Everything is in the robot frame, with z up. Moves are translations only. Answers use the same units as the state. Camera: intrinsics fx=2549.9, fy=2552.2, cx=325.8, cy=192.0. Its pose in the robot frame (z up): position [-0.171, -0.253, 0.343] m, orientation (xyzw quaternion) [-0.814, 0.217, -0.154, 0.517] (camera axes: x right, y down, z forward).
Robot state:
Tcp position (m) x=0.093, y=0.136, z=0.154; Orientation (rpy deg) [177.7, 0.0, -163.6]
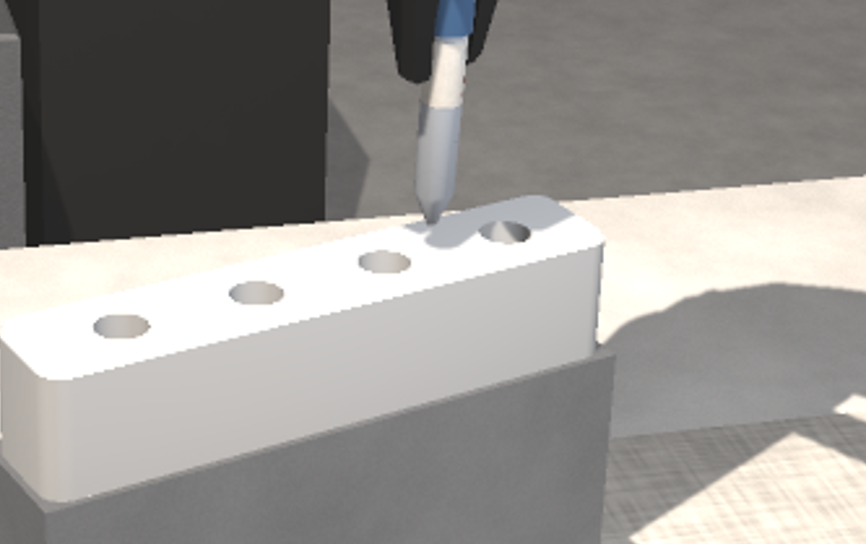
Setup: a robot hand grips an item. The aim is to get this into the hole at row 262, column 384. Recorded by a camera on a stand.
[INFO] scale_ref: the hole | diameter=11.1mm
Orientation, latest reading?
[177.7, 0.0, -163.6]

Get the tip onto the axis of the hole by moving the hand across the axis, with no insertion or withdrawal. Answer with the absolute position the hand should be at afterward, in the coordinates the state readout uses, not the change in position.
x=0.082, y=0.136, z=0.154
